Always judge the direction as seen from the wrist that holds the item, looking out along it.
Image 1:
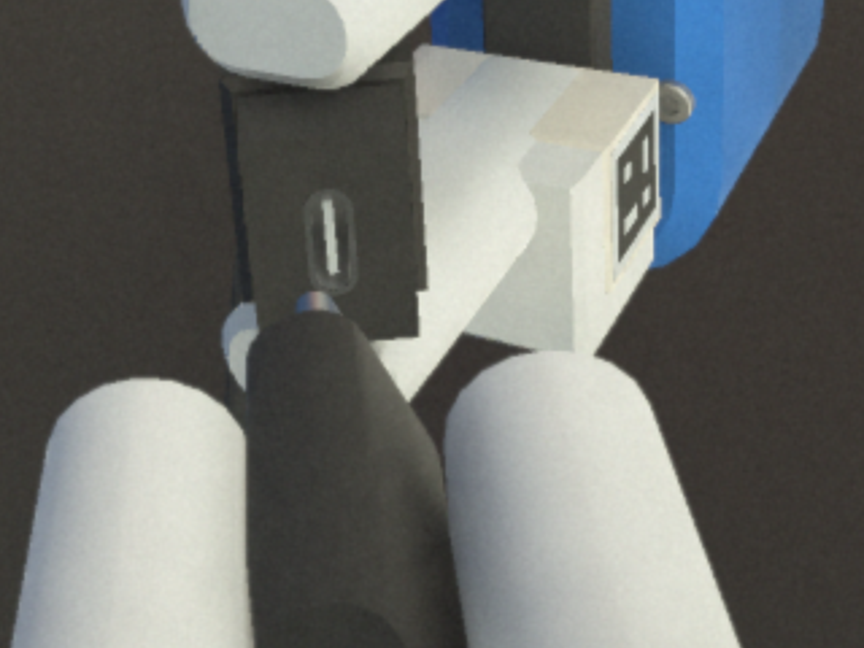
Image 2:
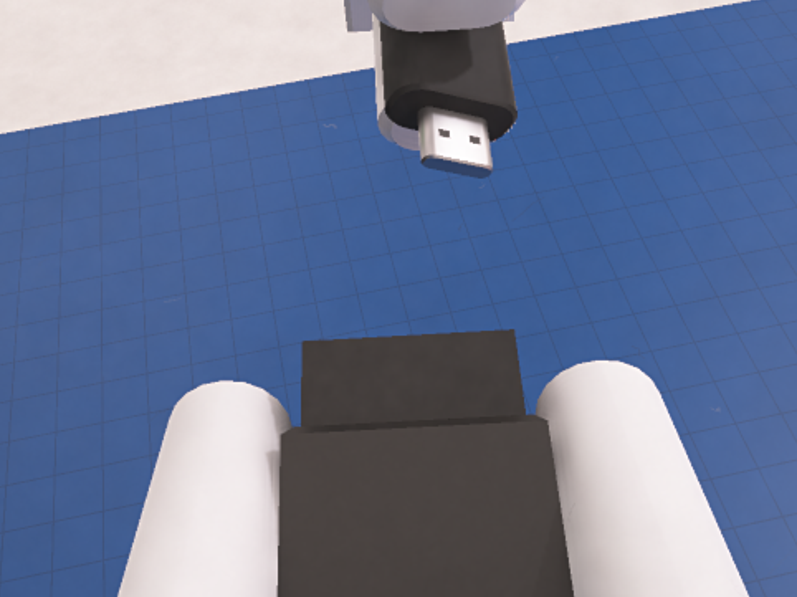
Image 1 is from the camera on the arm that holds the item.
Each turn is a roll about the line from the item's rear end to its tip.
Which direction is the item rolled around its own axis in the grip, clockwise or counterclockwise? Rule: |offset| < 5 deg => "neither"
counterclockwise
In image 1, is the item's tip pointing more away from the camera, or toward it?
away
